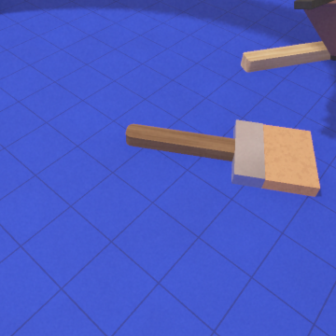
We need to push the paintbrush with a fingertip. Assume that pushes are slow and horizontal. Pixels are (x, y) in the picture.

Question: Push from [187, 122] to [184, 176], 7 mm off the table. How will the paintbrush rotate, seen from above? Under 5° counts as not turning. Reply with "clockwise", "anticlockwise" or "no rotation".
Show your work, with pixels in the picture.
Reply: In the picture, it goes mostly down.
The center of mass is at [242, 151].
The push's line passes left of the center of mass.
Pushing down, left of the center of mass, turns it counterclockwise.
Answer: anticlockwise
